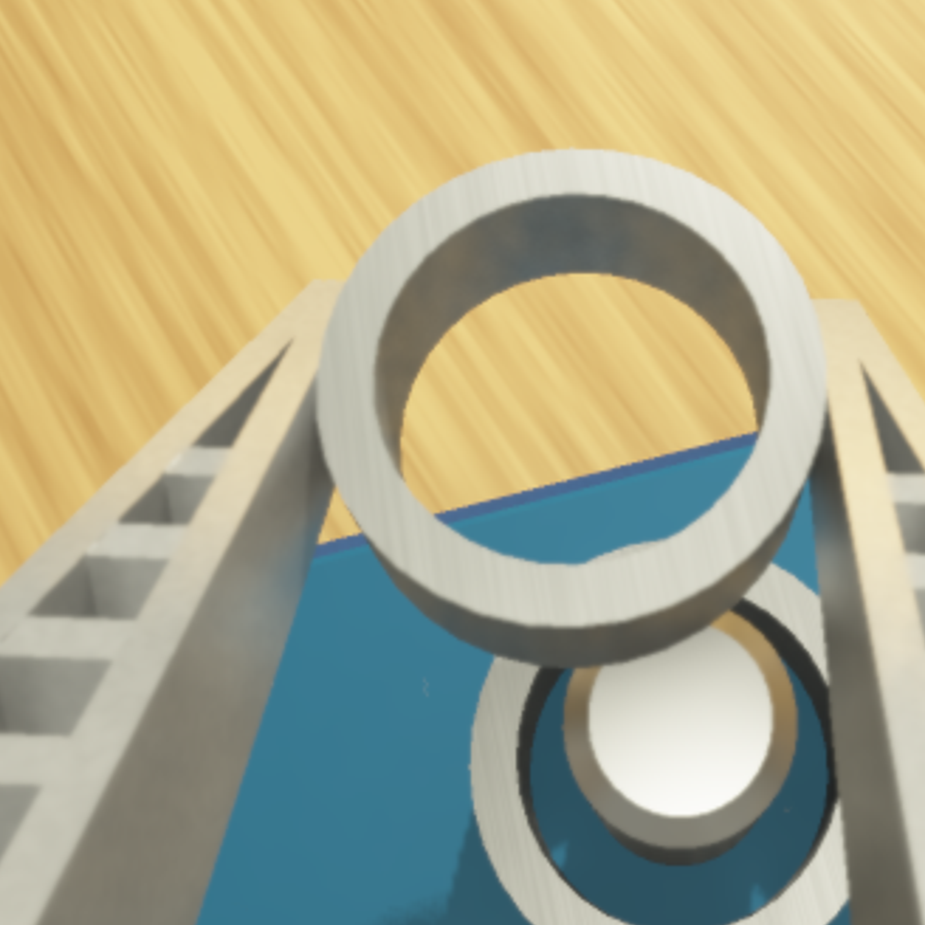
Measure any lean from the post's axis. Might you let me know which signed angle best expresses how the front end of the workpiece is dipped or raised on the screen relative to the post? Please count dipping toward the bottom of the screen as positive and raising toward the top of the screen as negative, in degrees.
+2°
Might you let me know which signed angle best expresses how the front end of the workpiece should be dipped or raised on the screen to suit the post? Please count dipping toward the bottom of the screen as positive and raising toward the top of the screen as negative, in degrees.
-2°
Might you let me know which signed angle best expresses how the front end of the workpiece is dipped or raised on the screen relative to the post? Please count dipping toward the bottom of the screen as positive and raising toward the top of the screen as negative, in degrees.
+2°
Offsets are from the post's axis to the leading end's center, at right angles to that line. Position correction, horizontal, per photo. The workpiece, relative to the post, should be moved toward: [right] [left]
Right
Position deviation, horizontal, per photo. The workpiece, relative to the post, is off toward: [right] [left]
Left
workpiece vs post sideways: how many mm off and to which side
7.9 mm, left
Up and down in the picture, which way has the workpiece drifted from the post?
Up
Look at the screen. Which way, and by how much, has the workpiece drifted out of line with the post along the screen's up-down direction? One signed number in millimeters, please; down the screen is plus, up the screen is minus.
-20.9 mm
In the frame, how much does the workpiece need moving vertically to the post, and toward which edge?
20.9 mm, toward the bottom edge
